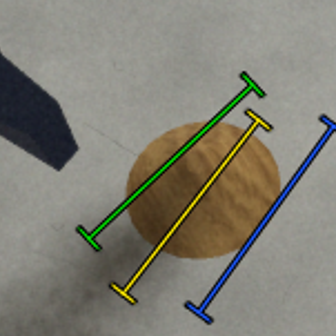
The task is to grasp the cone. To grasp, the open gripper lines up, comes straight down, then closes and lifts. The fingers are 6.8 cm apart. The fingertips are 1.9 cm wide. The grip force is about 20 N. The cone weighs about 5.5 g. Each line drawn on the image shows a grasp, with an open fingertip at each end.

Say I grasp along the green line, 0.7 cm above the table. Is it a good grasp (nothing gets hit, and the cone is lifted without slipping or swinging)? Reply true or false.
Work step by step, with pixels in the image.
Open fingertips: [88, 238] and [252, 85]
Way in: clear.
The fingers overlap it by 0.7 cm from their tips.
They meet a corner or a slope.
That's too steep for friction to hold.
Answer: false
